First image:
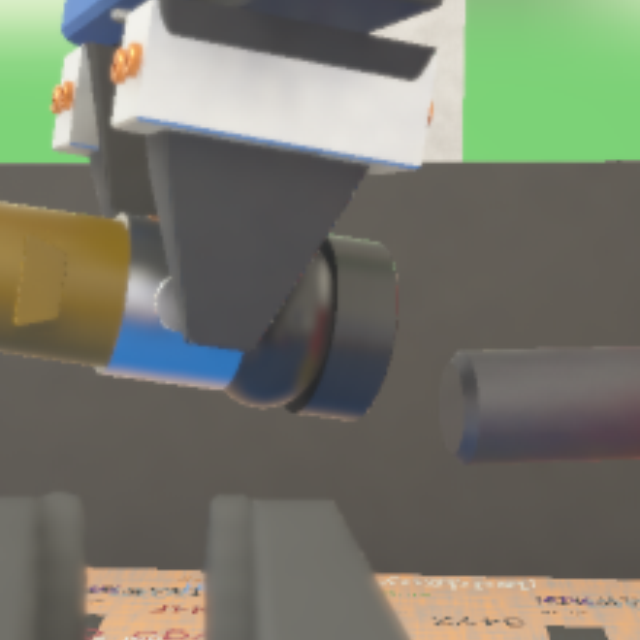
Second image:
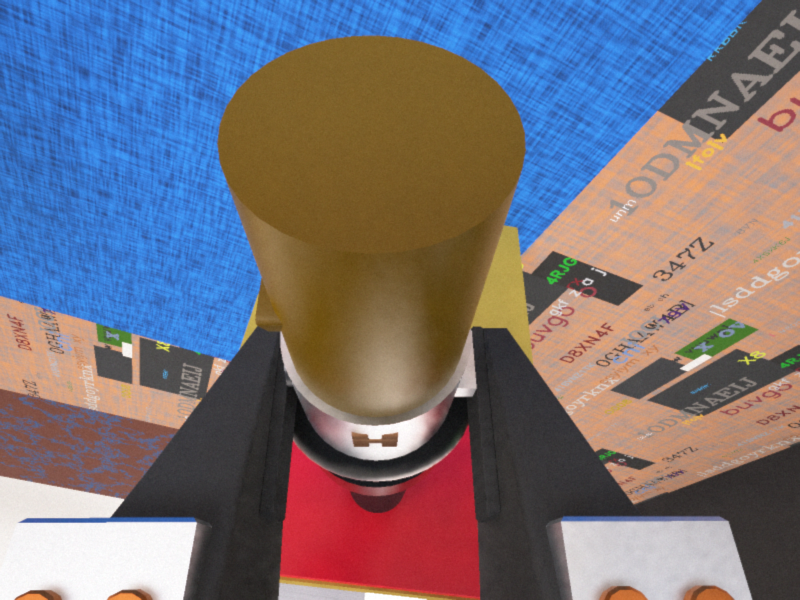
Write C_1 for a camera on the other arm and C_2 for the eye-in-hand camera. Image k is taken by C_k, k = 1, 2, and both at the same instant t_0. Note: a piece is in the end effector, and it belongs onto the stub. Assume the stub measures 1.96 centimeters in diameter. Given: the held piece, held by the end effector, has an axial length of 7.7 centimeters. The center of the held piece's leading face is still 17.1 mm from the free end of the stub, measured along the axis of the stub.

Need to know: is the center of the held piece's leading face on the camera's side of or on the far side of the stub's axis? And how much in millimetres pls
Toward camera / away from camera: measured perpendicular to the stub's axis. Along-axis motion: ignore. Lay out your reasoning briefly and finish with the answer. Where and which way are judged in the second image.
The second image: leading end at (377, 421), stub at (404, 402)
The first image: leading end at (363, 331), stub at (451, 408)
Let g be the gap along the axis, d the offset away from the second image's camera, and s the offset to the right in the second image
s ≈ -4.6 mm
In the second image it looks -5.5 mm out along the axis: 0.49 g + 0.87 d + 0.03 s = -5.5
In the first image it looks 13.7 mm out along the axis: 0.96 g + 0.1 d + 0.26 s = 13.7
Solving: g = 17.2 mm, d = -15.8 mm
Final answer: camera's side, 15.8 mm

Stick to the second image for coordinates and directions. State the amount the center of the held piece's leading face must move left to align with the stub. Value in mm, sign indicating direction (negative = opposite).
-4.6

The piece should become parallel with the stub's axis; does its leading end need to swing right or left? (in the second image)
left

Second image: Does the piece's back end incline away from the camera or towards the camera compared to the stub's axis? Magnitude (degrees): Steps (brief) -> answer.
Leading end at (377, 421)
50 mm back along its center line: (376, 304)
If it were straight, that would be at (422, 253)
The difference has a component of 56.8 px towards the camera
At about 5.86 px/mm, that's 56.8 / 5.86 = 9.7 mm
Its back end leans asin(9.7 / 50) = 11° that way, so its leading end points away from the camera
Final answer: towards, 11°
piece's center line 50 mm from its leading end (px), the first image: (64, 286)
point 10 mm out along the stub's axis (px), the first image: (394, 409)
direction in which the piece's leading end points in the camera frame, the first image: [0.96, 0.13, 0.26]
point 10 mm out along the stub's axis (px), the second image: (411, 382)
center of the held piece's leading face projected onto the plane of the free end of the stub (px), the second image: (369, 453)
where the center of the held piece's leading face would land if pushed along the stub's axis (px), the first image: (465, 329)

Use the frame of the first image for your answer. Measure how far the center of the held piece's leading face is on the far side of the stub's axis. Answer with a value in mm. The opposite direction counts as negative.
-9.7

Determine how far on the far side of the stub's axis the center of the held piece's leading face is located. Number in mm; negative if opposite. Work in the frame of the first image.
-9.7
